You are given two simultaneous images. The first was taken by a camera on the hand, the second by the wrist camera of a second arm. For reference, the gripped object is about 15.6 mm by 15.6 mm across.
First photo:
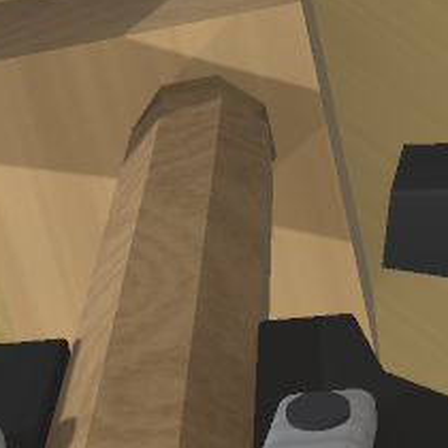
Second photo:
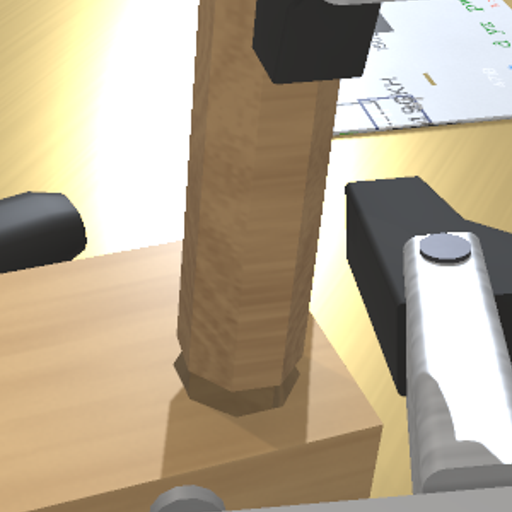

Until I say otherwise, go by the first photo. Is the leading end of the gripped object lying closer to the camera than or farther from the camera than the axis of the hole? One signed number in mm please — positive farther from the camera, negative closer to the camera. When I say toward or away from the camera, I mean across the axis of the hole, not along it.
0

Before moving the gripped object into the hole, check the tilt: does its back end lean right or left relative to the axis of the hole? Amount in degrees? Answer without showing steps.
0°
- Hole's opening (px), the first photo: [204, 143]
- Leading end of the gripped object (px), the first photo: [202, 156]
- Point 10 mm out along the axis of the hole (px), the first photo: [199, 175]
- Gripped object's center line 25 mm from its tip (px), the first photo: [188, 248]
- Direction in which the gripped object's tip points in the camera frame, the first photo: [-0.03, -0.35, 0.94]
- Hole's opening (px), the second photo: [236, 369]
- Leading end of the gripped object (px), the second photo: [239, 345]
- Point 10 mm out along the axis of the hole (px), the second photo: [242, 313]
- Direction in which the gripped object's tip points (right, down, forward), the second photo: [-0.03, 0.86, 0.51]
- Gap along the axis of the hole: 4 mm
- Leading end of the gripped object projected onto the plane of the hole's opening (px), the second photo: [236, 369]
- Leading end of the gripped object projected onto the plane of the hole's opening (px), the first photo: [204, 142]
